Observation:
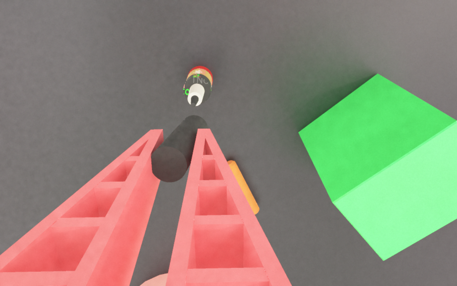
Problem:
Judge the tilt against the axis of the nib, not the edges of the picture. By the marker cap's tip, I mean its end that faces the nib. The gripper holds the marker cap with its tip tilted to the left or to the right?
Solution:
The tip is tilted to the right.
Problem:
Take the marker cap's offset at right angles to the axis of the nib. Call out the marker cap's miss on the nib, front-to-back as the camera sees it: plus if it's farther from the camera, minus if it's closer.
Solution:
-2 mm
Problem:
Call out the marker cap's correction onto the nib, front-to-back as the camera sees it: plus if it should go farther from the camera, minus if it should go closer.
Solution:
+2 mm
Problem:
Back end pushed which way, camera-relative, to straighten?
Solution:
Away from the camera.
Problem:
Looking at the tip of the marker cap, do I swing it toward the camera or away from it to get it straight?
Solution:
Toward
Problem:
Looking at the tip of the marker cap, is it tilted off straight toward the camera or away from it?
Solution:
Away
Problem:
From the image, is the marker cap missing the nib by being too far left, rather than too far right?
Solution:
No
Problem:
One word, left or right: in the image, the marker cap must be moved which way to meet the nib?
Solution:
left
